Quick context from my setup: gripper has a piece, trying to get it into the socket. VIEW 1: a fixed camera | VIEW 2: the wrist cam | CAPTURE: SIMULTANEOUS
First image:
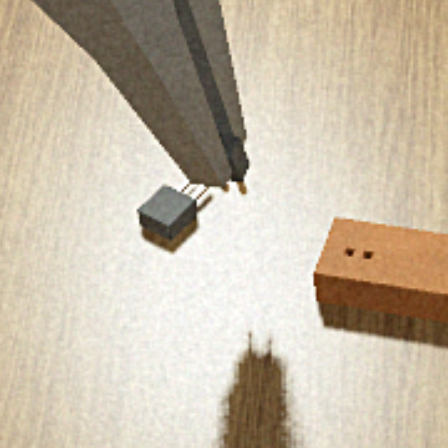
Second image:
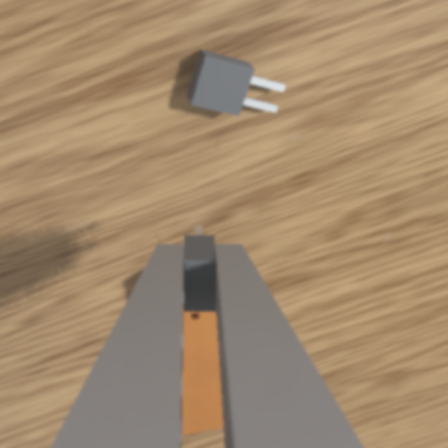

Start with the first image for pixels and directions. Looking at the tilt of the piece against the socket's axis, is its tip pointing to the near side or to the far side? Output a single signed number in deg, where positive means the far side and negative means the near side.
7
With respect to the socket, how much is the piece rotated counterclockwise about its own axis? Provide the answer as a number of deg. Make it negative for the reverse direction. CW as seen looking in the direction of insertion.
-4
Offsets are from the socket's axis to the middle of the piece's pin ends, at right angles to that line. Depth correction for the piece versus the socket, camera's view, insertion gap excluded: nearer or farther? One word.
nearer
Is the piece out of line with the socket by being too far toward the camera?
No
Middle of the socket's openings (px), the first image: (358, 253)
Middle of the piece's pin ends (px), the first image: (235, 191)
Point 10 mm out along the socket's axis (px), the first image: (356, 227)
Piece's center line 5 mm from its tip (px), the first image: (230, 180)
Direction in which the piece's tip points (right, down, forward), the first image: [0.15, 0.60, 0.78]
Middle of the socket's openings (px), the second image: (194, 309)
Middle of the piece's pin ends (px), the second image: (198, 239)
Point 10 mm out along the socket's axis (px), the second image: (201, 332)
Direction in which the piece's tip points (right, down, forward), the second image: [0.00, -0.49, 0.87]
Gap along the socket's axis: 16.9 mm
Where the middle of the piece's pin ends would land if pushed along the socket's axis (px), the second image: (185, 204)
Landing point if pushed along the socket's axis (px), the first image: (242, 236)
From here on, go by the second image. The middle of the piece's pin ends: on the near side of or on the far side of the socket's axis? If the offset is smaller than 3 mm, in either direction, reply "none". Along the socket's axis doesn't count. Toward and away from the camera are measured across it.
Near side
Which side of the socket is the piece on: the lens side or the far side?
the lens side
